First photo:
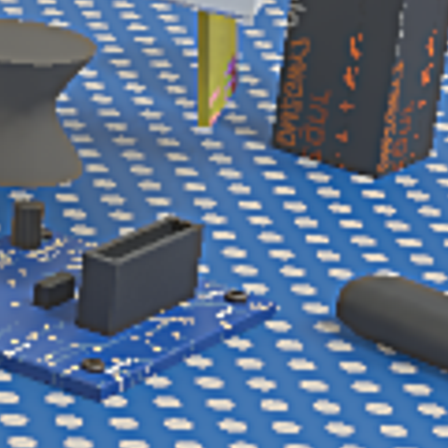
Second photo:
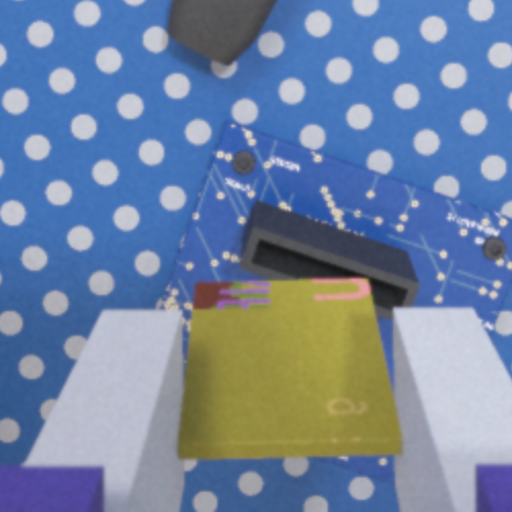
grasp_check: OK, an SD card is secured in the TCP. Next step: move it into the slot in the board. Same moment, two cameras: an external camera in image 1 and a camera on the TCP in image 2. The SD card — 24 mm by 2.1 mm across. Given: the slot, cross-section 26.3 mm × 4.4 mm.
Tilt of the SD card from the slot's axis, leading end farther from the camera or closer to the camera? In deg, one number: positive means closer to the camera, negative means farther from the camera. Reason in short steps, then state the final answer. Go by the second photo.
If it were straight, the SD card would be seen about 24° from end-on
It's seen about 31° from end-on
Its rear end leans 31 - 24 = 7° farther from the camera, so its leading end points closer to the camera
Final answer: 7
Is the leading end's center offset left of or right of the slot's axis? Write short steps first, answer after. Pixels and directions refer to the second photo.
Leading end at [281, 286], slot at [329, 276]
Gap along the axis ≈ 23.7 mm
Pushed straight in, it lands at [280, 225]
Its miss has a component of 44.8 px left
Scale that way ≈ 6.04 px/mm
Offset = 44.8 / 6.04 = 7.4 mm
Final answer: Left
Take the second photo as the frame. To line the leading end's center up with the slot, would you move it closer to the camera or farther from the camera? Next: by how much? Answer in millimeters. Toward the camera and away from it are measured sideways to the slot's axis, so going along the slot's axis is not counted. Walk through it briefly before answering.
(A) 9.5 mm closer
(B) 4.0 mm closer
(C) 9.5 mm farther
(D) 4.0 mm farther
The second photo: leading end at [281, 286], slot at [329, 276]
The first photo: leading end at [217, 107], slot at [144, 239]
Let g be the gap along the axis, d the offset away from the second photo's camera, and s the offset to the right in the second photo
s ≈ -7.4 mm
In the second photo it looks 0.4 mm out along the axis: 0.4 g + 0.92 d + 0.05 s = 0.4
In the first photo it looks 24.5 mm out along the axis: 0.94 g + 0.03 d - 0.33 s = 24.5
Solving: g = 23.8 mm, d = -9.5 mm
Final answer: C
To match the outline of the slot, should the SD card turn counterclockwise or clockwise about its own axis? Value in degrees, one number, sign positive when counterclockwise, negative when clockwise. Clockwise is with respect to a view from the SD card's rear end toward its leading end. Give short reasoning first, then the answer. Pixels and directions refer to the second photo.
Across its leading end, its midline runs from [195, 288] to [367, 284]
Matched to the slot, that would run from [200, 261] to [361, 311]
So it's rolled about 20° counterclockwise
Final answer: -20
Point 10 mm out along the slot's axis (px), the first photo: [151, 186]
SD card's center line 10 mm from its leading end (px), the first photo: [217, 52]
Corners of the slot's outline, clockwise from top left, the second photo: [259, 238], [408, 289], [399, 313], [250, 262]
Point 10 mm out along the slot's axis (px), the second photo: [333, 302]
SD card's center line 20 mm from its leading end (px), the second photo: [286, 378]
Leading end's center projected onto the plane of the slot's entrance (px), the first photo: [201, 233]
